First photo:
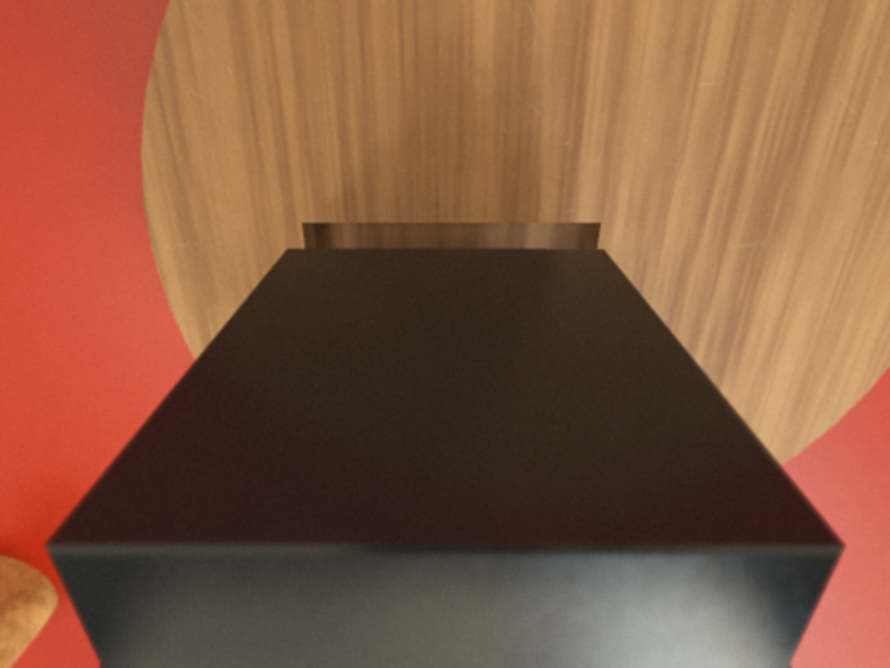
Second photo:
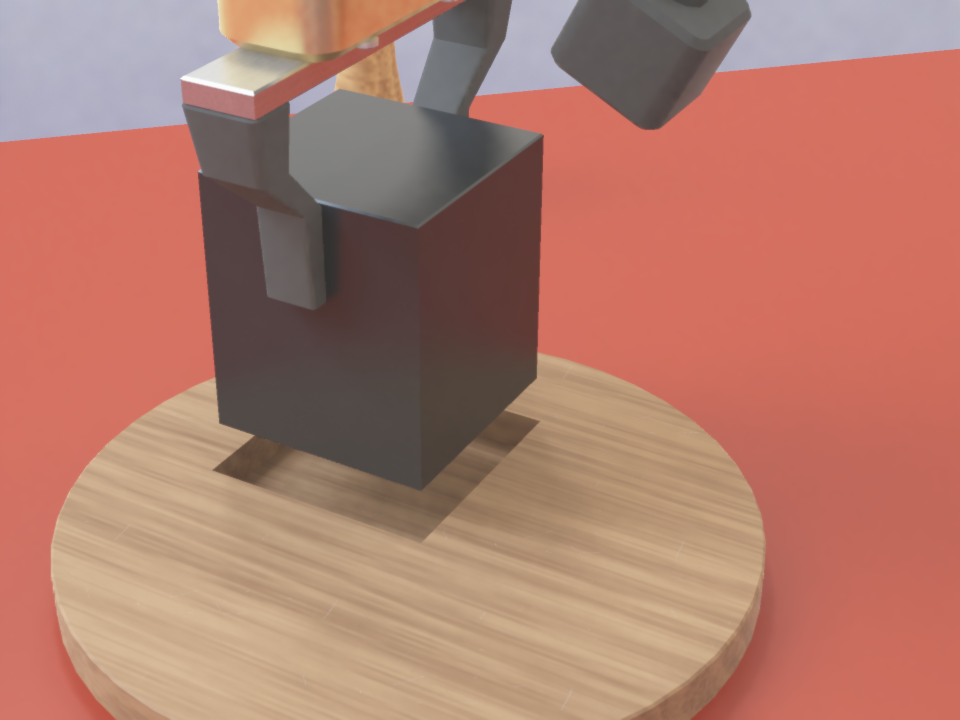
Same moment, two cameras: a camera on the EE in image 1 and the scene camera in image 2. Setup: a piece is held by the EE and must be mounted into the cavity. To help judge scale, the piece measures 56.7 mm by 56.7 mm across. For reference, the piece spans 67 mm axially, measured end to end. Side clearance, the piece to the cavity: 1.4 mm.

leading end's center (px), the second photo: (381, 401)
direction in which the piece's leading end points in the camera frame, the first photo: [0.00, -0.46, 0.89]
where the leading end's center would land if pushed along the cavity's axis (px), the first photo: (445, 352)
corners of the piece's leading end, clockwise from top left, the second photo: (219, 425), (347, 324), (536, 379), (421, 492)
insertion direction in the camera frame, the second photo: [-0.01, 0.86, 0.51]

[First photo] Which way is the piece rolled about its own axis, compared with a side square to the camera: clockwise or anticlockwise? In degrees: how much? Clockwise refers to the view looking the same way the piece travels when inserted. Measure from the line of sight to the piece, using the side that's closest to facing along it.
0 degrees
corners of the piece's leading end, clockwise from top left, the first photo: (287, 247), (603, 247), (569, 488), (320, 487)
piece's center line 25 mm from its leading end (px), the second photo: (379, 313)
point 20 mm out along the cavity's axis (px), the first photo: (451, 404)
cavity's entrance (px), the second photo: (380, 445)
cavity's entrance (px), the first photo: (450, 353)
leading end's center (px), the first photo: (445, 381)
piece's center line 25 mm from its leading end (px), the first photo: (445, 464)
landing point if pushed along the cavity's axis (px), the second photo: (382, 442)
